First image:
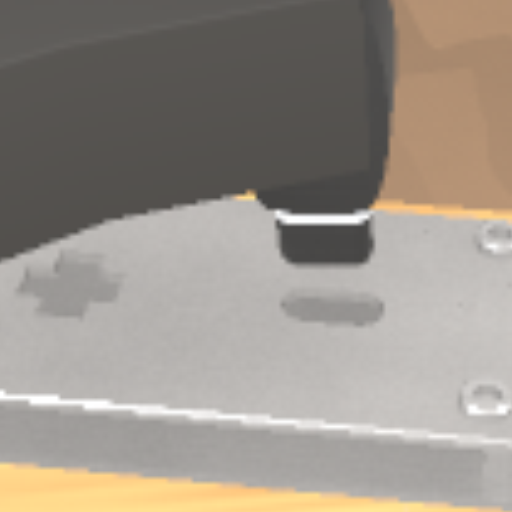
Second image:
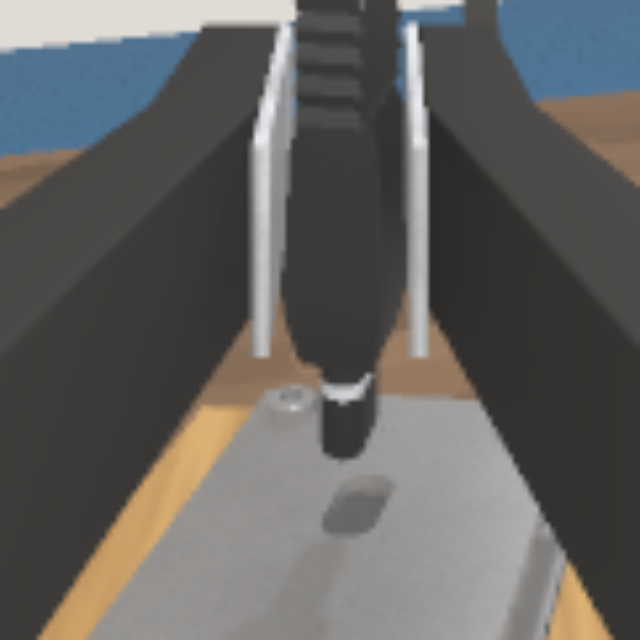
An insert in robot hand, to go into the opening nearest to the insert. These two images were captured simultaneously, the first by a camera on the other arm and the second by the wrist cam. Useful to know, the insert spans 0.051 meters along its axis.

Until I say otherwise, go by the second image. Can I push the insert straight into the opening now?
No. Swing the insert's rear end 4° left and 4° to the far side, pivoting on its lower end. Twist it 2° clockwise, as seen from its rear end. Shift the insert 0.7 mm to the far side. Then guide it straight in.
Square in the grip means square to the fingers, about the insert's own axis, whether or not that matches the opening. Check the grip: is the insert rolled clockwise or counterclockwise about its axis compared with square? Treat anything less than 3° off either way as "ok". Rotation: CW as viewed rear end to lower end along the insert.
clockwise
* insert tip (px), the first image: (326,252)
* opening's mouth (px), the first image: (333,306)
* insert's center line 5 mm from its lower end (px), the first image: (323,219)
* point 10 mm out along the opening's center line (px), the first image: (332,238)
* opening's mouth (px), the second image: (358,504)
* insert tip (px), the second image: (350,432)
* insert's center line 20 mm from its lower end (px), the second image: (350,248)
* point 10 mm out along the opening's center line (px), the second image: (350,409)
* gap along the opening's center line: 7.9 mm
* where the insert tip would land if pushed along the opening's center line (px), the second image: (356,508)
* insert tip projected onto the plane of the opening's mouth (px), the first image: (327,305)
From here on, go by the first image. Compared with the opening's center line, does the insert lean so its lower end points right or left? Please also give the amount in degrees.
3° right
